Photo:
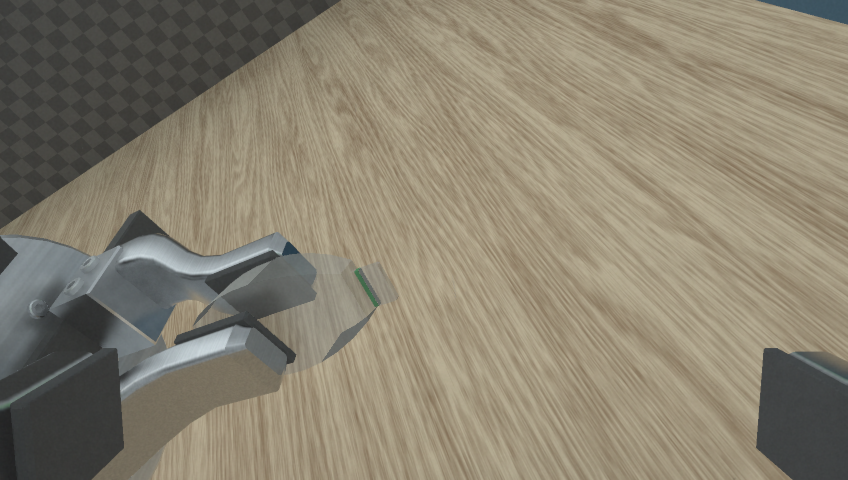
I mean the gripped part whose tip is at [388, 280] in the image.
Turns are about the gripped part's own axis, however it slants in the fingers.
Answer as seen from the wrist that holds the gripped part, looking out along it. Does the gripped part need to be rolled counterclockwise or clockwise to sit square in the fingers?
clockwise

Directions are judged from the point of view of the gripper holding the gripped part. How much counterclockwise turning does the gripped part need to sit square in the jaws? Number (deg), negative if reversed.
-18

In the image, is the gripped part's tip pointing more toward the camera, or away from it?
toward
